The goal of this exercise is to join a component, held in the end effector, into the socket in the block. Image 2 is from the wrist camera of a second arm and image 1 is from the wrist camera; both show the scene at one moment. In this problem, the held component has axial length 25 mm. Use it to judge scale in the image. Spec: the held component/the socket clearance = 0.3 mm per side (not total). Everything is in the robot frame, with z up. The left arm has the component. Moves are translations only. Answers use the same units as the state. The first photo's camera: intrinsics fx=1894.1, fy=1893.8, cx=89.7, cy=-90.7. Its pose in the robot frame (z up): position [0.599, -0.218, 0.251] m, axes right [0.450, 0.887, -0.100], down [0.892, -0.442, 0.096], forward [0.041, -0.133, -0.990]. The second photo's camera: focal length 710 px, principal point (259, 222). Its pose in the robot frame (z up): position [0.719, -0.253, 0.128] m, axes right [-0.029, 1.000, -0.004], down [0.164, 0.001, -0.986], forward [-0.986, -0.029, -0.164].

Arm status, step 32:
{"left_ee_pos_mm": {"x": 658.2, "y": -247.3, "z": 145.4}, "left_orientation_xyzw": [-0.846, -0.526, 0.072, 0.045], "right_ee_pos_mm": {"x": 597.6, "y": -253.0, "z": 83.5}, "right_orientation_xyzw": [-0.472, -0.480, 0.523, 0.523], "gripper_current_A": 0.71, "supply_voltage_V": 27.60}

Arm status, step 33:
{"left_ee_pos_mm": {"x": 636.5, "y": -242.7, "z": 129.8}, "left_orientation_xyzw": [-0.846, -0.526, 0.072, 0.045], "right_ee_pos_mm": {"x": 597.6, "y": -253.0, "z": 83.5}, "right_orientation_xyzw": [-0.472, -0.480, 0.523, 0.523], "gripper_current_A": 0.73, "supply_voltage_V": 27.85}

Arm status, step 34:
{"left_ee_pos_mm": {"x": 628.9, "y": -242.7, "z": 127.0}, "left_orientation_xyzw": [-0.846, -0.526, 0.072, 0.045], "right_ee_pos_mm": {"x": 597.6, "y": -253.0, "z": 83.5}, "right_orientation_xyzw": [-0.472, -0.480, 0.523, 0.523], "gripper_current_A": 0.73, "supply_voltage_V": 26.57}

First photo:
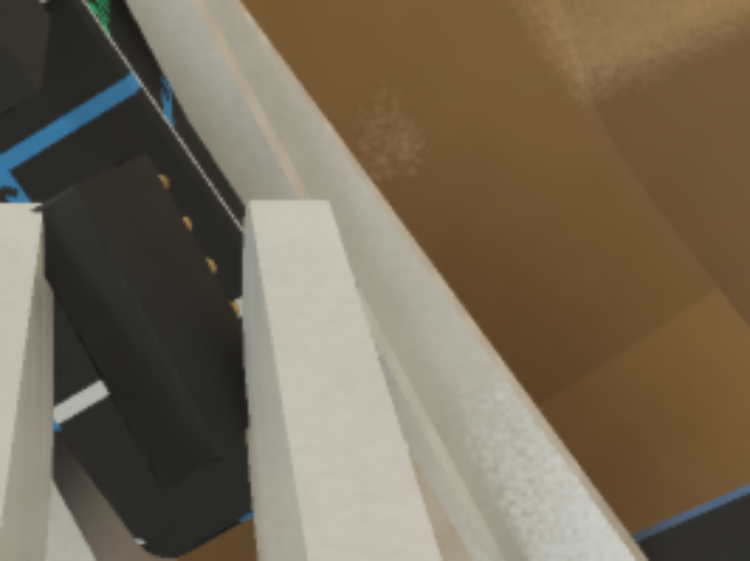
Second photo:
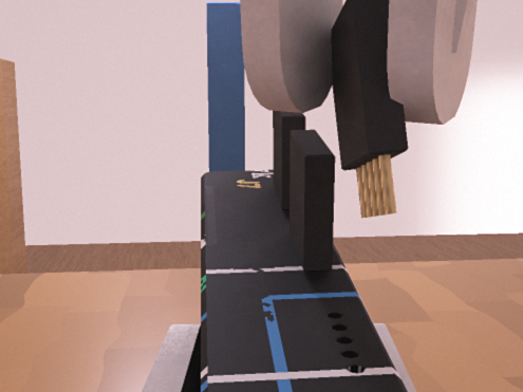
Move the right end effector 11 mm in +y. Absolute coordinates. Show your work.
Now at {"x": 597.6, "y": -253.0, "z": 83.5}
Move by {"x": 0.0, "y": 11.0, "z": 0.0}
x: 597.6 + 0.0 = 597.6
y: -253.0 + 11.0 = -242.0
z: 83.5 + 0.0 = 83.5
Answer: {"x": 597.6, "y": -242.0, "z": 83.5}
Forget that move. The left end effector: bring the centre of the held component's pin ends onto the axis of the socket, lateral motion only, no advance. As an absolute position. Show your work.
Now at {"x": 628.9, "y": -242.7, "z": 127.0}
Move by {"x": 3.2, "y": -3.9, "z": -0.6}
x: 628.9 + 3.2 = 632.1
y: -242.7 - 3.9 = -246.6
z: 127.0 - 0.6 = 126.4
Answer: {"x": 632.1, "y": -246.6, "z": 126.4}
